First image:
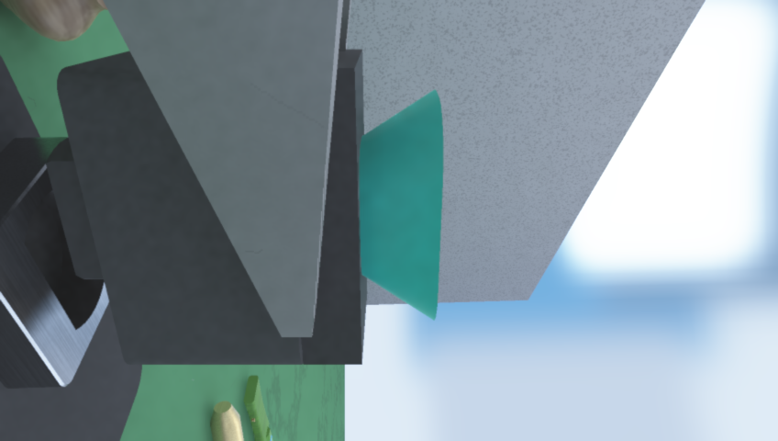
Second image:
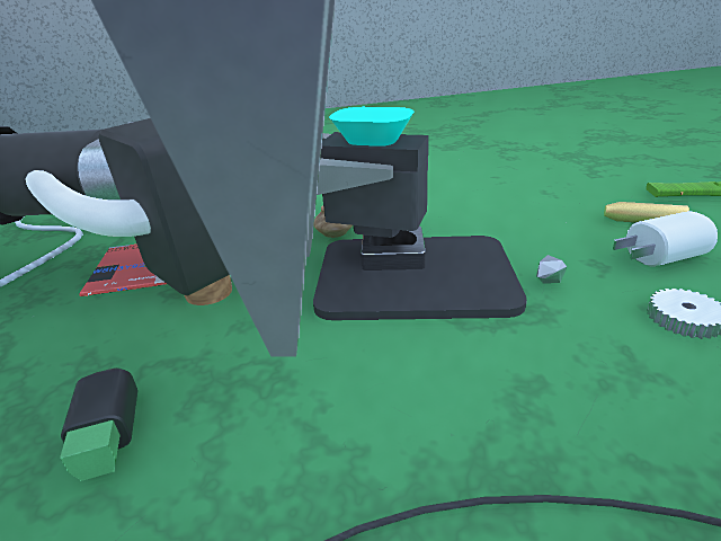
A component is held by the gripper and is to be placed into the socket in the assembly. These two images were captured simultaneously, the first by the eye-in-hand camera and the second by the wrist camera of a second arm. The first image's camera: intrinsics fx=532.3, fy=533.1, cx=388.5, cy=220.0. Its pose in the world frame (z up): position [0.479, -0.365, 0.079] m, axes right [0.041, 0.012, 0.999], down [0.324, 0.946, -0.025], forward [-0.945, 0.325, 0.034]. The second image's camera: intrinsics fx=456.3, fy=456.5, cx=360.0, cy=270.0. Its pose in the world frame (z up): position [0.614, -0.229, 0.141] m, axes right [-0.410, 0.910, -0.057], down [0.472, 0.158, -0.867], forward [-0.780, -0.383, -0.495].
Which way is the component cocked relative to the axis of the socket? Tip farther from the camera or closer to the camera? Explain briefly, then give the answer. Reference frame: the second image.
If it were straight, the component would be seen about 65° from end-on
It's seen about 63° from end-on
Its back end leans 65 - 63 = 2° closer to the camera, so its tip points farther from the camera
=> Farther
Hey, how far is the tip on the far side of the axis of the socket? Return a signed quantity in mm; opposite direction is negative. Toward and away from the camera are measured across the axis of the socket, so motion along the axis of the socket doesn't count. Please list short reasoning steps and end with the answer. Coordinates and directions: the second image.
The second image: tip at [377, 230], socket at [392, 239]
The first image: tip at [83, 205], socket at [70, 259]
Let g be the gap along the axis, d the offset away from the second image's camera, and s the offset to the right in the second image
s ≈ -9.6 mm
In the second image it looks 6.0 mm out along the axis: 0.9 g + 0.44 d + 0.01 s = 6.0
In the first image it looks -10.7 mm across the axis (down is positive): -0.7 d + 0.71 s = -10.7
Solving: g = 4.1 mm, d = 5.5 mm
=> 5.5
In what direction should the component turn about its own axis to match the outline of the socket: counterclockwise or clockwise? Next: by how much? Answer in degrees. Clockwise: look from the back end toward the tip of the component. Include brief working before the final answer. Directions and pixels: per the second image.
Across its tip, its midline runs from [356, 227] to [398, 232]
Matched to the socket, that would run from [355, 230] to [399, 229]
So it's rolled about 16° clockwise
=> 16° counterclockwise
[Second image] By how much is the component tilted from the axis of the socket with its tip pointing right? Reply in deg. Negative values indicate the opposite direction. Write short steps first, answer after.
Tip at [377, 230]
50 mm back along its center line: [373, 151]
If it were straight, that would be at [373, 150]
The difference has a component of 0.4 px left
At about 1.74 px/mm, that's 0.4 / 1.74 = 0.2 mm
Its back end leans asin(0.2 / 50) = 0° that way
=> 0
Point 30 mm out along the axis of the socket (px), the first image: [216, 255]
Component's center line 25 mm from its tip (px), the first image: [206, 205]
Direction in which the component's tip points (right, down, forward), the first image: [-1.00, 0.00, 0.00]
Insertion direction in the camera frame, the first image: [-1.00, 0.02, -0.03]
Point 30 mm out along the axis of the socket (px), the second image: [391, 193]
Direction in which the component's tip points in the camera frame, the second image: [0.06, 0.85, 0.53]
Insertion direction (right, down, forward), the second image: [0.06, 0.87, 0.49]
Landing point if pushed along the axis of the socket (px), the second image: [377, 235]
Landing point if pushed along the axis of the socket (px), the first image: [63, 206]
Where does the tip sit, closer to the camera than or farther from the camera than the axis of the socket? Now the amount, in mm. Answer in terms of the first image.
2.2 mm closer
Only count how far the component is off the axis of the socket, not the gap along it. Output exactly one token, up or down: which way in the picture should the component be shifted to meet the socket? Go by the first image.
down
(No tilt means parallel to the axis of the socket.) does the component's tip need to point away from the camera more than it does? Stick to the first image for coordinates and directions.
no
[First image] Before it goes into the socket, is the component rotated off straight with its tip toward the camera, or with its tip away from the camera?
It's rotated with its tip away from the camera.
